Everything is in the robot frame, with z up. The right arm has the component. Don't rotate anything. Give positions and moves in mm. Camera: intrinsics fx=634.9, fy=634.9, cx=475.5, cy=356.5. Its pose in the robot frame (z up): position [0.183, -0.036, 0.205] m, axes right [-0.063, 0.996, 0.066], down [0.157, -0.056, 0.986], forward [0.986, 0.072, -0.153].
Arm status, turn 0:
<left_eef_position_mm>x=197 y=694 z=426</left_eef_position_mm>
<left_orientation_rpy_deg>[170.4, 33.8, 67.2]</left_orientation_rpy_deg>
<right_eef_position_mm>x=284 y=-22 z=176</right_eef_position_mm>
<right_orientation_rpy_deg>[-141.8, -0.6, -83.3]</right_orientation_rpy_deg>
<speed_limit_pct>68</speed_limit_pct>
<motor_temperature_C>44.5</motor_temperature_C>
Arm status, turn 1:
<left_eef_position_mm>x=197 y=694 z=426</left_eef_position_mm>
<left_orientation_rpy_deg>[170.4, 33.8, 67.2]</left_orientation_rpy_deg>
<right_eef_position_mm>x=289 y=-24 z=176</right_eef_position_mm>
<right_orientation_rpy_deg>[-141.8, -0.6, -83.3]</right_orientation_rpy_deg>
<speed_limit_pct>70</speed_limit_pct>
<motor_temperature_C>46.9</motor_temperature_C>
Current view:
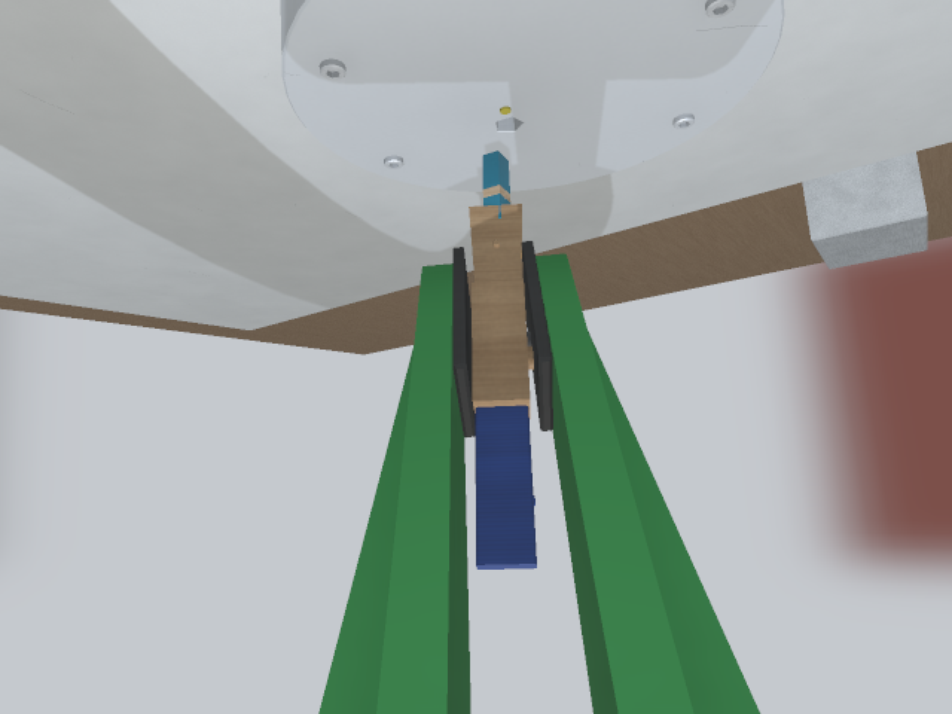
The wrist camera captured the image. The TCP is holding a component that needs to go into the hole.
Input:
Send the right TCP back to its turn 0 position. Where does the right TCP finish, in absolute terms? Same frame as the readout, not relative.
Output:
x=284 y=-22 z=176
